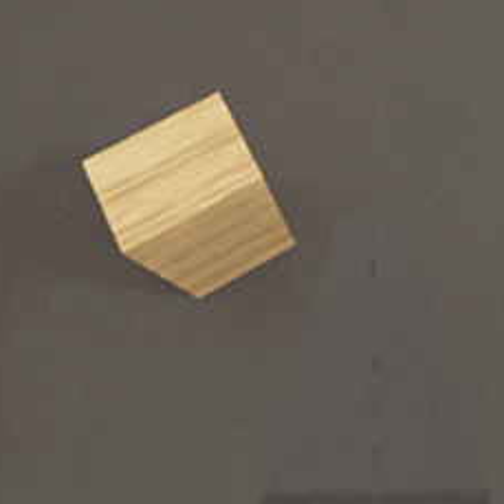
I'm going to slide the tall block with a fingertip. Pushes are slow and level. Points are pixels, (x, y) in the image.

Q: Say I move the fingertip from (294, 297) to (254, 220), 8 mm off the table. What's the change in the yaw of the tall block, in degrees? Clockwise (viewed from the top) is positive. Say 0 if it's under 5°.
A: -36
